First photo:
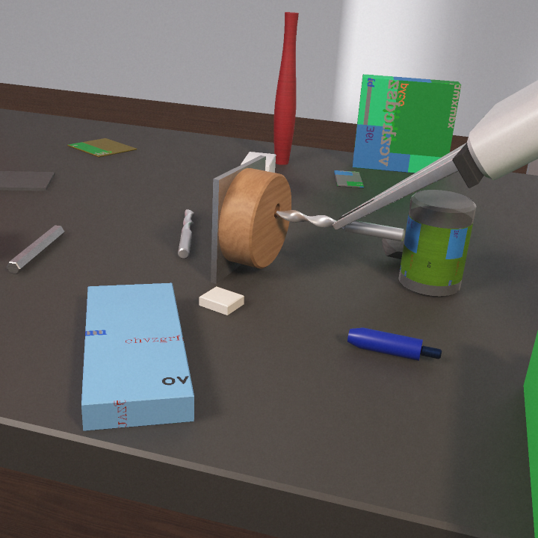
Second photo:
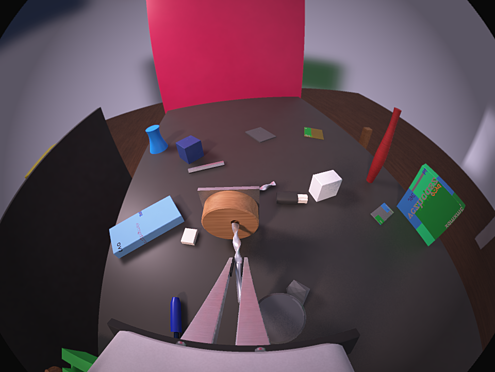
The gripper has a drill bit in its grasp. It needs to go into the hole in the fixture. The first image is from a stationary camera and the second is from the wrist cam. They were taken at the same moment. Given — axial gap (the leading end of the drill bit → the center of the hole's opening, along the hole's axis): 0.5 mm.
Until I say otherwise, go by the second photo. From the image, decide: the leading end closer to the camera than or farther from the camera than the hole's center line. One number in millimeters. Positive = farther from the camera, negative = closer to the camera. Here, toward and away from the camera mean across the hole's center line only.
1.6
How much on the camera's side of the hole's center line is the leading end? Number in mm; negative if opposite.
-1.6
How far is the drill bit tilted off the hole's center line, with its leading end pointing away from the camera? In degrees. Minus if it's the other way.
1
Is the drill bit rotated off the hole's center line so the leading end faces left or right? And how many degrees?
6 deg left
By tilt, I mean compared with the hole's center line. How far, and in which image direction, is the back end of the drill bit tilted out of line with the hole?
6° to the right
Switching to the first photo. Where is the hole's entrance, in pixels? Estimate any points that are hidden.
(277, 210)
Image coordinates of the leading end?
(277, 213)
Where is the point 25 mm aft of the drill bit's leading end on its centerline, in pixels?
(313, 219)
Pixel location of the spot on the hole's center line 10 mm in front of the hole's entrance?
(291, 213)
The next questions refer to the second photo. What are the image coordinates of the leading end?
(235, 224)
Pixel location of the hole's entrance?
(235, 222)
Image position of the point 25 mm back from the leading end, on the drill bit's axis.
(237, 244)
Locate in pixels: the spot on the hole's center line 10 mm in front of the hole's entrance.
(235, 230)
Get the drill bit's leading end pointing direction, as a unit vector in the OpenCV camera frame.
[-0.11, -0.68, 0.72]
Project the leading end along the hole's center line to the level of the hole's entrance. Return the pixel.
(235, 223)
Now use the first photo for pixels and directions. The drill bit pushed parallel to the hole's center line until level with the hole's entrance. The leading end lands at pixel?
(277, 213)
